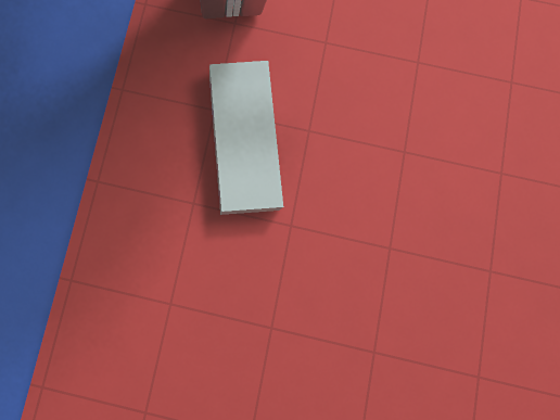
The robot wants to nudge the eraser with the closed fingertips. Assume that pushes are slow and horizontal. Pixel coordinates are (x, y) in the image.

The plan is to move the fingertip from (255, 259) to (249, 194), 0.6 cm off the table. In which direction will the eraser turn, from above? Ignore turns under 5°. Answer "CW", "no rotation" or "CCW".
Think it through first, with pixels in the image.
In the image, it goes mostly up.
The center of mass is at (244, 137).
The push's line passes through the center of mass.
Pushing up, through the center of mass, slides it with almost no turn.
Answer: no rotation
